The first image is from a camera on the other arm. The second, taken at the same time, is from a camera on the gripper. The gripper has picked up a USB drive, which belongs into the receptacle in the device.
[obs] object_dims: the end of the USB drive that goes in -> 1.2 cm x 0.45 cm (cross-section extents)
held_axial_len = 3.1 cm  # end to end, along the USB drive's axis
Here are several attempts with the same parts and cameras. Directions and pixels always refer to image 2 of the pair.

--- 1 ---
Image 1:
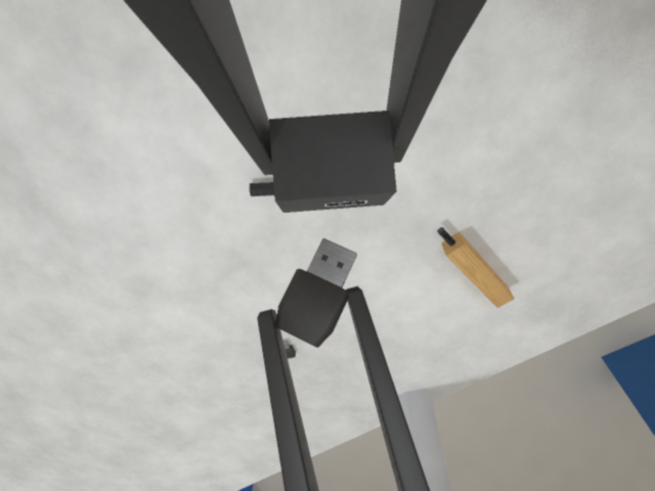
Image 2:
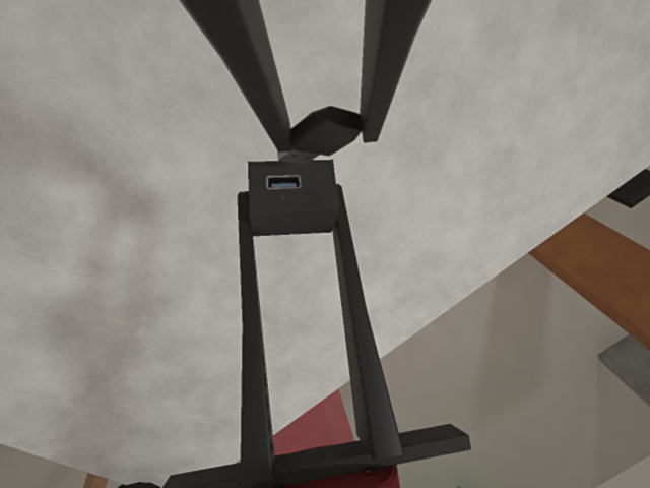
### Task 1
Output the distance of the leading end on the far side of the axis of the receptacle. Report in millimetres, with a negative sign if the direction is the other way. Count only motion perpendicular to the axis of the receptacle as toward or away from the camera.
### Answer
3.2
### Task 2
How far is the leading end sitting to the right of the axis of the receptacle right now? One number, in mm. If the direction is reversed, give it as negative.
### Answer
2.4
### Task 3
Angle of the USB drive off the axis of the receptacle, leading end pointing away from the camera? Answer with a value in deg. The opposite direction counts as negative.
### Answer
5
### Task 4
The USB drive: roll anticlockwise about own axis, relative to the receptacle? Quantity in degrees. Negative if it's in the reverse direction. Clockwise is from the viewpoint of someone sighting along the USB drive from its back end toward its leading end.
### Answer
6
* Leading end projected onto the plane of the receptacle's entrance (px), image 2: (290,175)
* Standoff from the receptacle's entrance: 13.2 mm

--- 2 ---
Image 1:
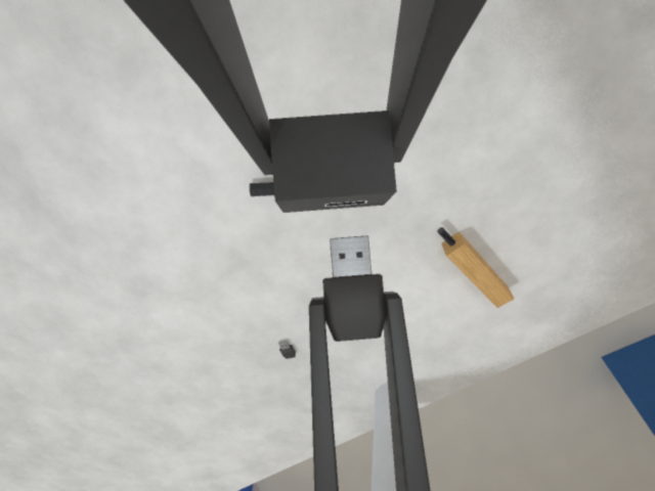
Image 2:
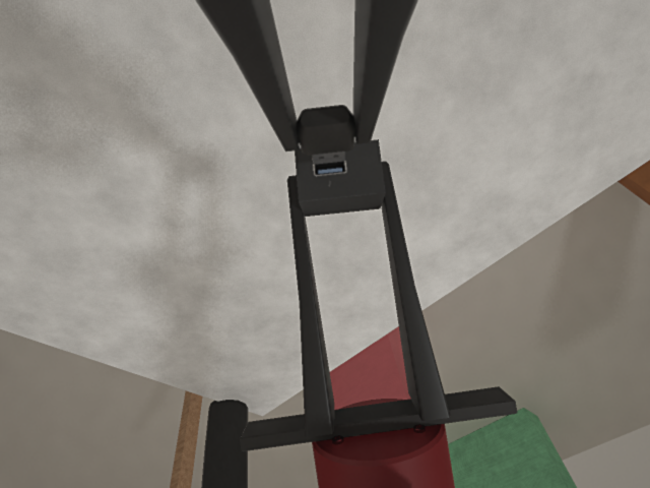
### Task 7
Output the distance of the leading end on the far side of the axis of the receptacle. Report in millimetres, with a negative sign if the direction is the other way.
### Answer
0.0
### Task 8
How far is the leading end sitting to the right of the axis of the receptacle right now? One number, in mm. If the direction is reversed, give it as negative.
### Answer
0.0
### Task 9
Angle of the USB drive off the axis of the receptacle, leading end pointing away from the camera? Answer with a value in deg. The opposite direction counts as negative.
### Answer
0
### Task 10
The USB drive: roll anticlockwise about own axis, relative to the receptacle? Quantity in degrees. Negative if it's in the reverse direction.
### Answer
0
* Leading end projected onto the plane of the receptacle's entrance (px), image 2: (329,167)
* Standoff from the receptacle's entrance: 10.7 mm
